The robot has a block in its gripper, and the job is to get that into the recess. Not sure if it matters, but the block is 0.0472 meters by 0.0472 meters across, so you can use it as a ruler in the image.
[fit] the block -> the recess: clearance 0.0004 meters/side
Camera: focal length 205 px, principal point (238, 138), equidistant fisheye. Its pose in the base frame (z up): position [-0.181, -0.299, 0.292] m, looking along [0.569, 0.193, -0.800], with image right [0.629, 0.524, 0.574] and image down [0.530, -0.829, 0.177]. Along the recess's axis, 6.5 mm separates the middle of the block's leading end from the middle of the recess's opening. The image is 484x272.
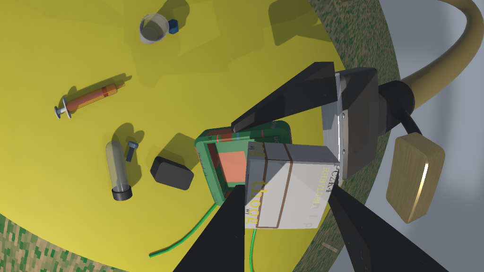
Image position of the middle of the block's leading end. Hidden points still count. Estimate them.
(283, 177)

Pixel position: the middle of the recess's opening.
(247, 173)

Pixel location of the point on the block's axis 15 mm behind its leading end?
(287, 192)

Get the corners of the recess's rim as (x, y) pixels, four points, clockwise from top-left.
(205, 144), (277, 137), (286, 198), (223, 199)

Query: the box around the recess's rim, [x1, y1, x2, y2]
[205, 137, 286, 199]

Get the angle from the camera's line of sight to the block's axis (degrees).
34.9

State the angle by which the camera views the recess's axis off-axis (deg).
36.7

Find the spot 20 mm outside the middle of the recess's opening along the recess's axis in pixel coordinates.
(240, 191)

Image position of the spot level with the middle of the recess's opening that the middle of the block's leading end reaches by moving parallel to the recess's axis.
(283, 171)

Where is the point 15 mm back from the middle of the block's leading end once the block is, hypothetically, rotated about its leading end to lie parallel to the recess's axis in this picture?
(281, 192)

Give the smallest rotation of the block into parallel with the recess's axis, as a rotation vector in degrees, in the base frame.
[11, -7, 0]

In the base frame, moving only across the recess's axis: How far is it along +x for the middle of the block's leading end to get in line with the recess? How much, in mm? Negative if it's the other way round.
-9.7

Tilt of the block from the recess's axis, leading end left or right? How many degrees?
11.9 deg left

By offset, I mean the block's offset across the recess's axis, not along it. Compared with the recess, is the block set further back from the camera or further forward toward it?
Further forward

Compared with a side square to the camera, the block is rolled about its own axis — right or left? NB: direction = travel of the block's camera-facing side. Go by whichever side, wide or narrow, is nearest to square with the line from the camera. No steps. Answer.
right

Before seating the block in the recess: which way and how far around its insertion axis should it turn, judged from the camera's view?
counterclockwise 15.6°

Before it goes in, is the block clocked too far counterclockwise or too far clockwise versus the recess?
clockwise

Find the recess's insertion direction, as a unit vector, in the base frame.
[0.43, 0.64, -0.63]

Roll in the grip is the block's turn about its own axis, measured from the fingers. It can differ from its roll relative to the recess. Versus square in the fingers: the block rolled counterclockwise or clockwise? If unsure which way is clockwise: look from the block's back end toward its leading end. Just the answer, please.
clockwise

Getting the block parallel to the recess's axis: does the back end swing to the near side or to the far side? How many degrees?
4.9 deg to the far side

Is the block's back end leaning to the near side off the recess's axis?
yes

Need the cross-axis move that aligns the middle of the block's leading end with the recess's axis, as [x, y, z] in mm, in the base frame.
[-9.7, -12.2, -19.0]
